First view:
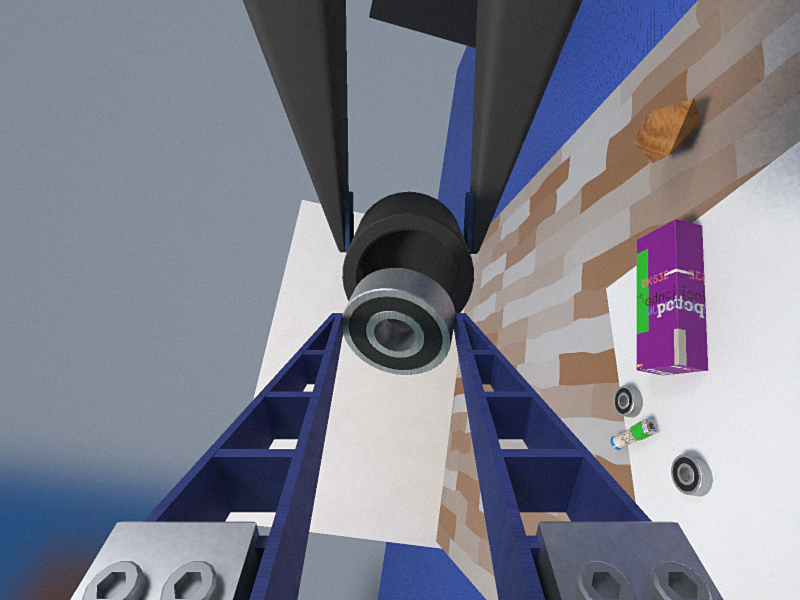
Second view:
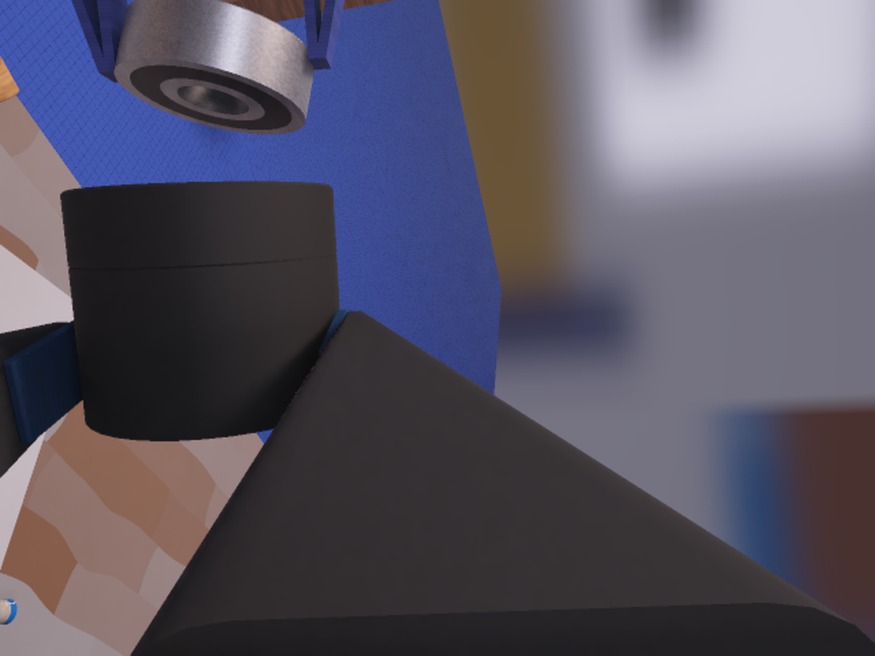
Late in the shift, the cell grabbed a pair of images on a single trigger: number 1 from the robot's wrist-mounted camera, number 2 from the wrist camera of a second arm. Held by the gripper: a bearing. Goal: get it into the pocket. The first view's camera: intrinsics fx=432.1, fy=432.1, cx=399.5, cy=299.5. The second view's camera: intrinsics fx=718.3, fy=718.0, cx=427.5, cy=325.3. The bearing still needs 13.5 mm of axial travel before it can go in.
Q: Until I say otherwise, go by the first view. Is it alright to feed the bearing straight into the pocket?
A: Not yet. Tilt the bearing's rear end 10.8 degrees right and 12.6 degrees towards the camera, pivoting on its leading end. Move the bearing 1.2 mm right and 4.3 mm towards the camera. Then push it straight in.
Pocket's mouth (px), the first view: (408, 279)
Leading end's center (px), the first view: (402, 312)
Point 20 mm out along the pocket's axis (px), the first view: (407, 309)
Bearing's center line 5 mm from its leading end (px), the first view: (398, 324)
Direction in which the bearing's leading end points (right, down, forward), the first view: [0.21, -0.58, 0.78]
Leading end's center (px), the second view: (213, 100)
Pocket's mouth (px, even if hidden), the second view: (203, 189)
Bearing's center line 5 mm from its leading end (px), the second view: (219, 69)
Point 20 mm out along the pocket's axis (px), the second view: (191, 49)
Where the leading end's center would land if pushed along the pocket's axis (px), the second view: (220, 190)
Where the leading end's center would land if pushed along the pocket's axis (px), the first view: (403, 292)
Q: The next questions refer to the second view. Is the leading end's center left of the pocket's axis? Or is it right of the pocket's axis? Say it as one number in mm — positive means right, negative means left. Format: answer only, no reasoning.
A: 2.5
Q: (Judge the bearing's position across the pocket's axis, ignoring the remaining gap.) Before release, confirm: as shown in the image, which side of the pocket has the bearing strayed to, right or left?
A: Right
